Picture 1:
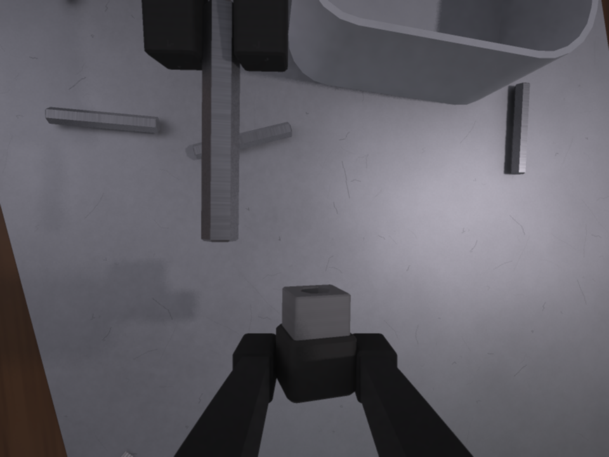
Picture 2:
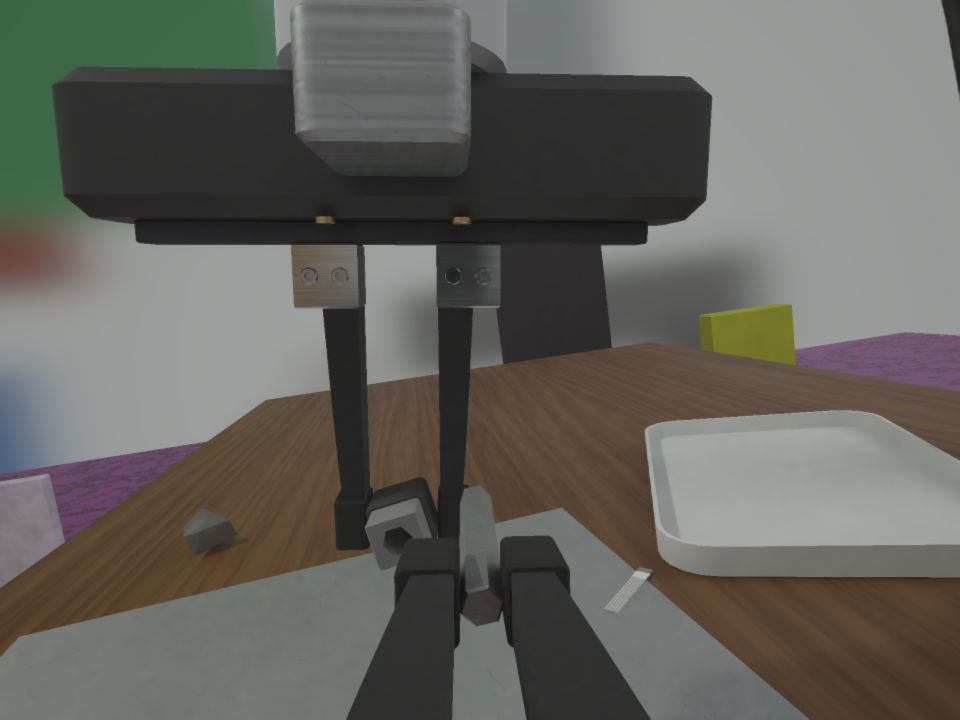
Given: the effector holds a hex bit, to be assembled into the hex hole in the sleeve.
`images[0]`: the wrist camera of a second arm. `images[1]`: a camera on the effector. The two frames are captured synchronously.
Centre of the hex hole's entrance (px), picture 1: (315, 290)
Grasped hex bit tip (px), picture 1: (220, 240)
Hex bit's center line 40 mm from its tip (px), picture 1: (221, 39)
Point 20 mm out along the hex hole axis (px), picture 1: (316, 209)
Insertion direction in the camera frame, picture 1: [-0.01, 1.00, 0.04]
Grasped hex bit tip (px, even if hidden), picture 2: (475, 498)
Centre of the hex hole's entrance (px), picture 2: (397, 541)
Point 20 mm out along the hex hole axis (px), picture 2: (387, 580)
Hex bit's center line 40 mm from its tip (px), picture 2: (480, 586)
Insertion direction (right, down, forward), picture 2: [-0.04, -0.11, 0.99]
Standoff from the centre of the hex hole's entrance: 13.1 mm
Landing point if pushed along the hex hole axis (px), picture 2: (473, 480)
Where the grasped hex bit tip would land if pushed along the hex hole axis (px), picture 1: (219, 305)
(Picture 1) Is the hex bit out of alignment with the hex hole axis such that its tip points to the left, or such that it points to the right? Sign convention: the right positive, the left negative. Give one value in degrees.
0
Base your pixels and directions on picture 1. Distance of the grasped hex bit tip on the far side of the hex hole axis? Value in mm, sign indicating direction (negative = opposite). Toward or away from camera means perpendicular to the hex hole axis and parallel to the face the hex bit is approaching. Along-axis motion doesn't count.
-14.2
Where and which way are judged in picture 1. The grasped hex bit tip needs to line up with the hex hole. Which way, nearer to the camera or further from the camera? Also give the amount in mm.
Further, 14.2 mm
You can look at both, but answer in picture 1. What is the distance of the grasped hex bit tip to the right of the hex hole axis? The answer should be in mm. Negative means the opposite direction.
-21.2
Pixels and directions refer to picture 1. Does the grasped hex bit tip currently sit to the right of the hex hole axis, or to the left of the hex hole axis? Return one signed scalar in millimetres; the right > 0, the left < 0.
-21.2
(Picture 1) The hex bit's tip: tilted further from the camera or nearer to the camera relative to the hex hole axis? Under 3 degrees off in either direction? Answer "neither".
neither
